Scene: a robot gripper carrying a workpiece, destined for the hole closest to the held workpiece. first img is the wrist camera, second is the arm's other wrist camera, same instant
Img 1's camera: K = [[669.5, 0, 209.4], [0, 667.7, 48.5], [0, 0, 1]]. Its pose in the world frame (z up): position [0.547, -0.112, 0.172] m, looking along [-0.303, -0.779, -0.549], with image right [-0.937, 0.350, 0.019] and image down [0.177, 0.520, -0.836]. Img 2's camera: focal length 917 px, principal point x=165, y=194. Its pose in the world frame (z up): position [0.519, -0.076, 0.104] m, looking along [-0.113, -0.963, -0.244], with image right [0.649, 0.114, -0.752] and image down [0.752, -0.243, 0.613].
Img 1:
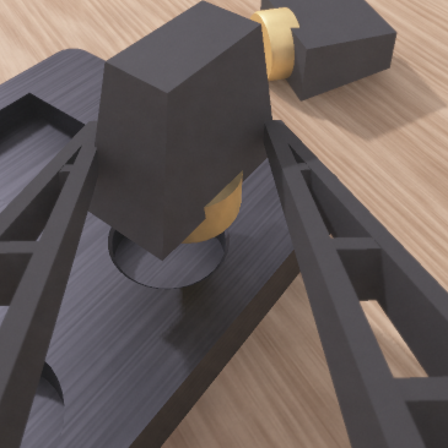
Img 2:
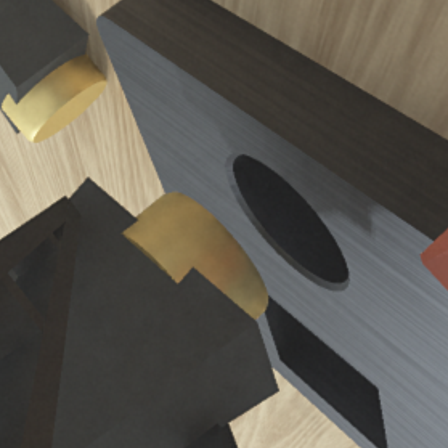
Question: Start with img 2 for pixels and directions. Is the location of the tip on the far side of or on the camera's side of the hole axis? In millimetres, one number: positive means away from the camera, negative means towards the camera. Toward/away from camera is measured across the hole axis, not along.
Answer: -1.3
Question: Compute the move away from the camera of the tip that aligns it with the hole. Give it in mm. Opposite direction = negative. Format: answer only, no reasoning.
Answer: +1.3
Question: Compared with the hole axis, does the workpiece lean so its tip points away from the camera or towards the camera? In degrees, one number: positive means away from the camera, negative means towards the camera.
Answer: +1
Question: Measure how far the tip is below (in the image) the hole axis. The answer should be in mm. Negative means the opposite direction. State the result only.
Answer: -3.5
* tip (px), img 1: x=186, y=202
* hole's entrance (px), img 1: x=169, y=237
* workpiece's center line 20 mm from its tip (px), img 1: x=186, y=127
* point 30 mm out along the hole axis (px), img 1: x=166, y=129
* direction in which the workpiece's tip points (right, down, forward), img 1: [-0.02, 0.83, 0.56]
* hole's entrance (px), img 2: x=284, y=223
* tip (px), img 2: x=217, y=249
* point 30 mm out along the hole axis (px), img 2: x=129, y=357
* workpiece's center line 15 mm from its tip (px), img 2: x=138, y=317
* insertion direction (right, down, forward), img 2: [0.75, -0.61, 0.24]
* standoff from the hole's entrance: 10.7 mm
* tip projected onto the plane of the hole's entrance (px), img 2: x=271, y=203
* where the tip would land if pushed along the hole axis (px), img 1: x=186, y=238
